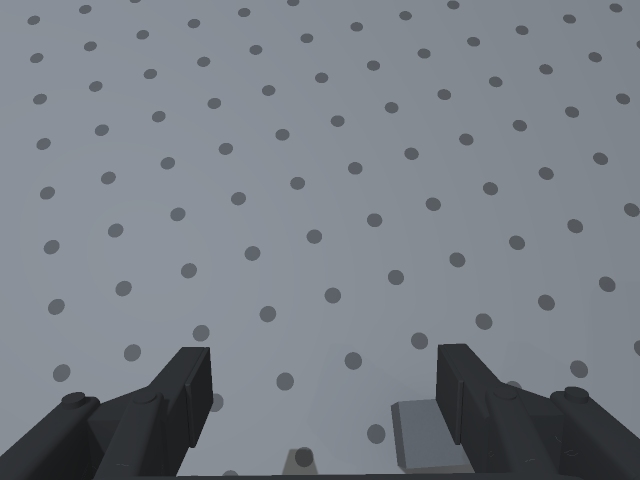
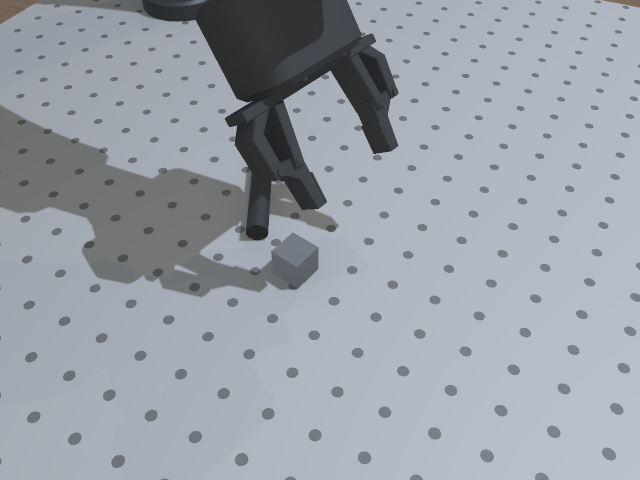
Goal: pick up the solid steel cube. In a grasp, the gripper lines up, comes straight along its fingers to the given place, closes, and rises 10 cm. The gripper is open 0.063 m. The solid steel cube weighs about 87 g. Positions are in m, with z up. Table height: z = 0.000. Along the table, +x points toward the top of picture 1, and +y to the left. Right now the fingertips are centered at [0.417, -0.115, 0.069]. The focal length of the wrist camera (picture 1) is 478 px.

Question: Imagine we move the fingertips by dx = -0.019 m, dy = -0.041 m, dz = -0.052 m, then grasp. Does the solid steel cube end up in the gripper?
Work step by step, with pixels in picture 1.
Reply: Open fingertips: [350, 446] and [523, 445]
Their height above the table: 0.017 m
Way in: clear.
The fingers overlap it by 0.008 m from their tips.
Width at the pads: 0.022 m
Once gripped, the pads press on it head-on.
Weight: about 87 g
Center of mass: [427, 432]
The pads can hold that.
Answer: Yes.

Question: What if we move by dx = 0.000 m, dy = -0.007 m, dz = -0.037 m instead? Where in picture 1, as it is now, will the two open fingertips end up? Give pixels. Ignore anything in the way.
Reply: [255, 388] and [435, 386]

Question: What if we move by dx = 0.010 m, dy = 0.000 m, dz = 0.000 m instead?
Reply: [215, 338] and [432, 335]

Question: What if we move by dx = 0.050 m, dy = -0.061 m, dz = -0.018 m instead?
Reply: [406, 235] and [584, 233]

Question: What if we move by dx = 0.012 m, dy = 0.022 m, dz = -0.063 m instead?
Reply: [193, 363] and [346, 361]

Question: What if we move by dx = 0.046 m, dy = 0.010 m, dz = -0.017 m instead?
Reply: [204, 245] and [383, 243]

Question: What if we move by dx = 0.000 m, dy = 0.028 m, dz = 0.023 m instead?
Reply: [74, 362] and [339, 359]
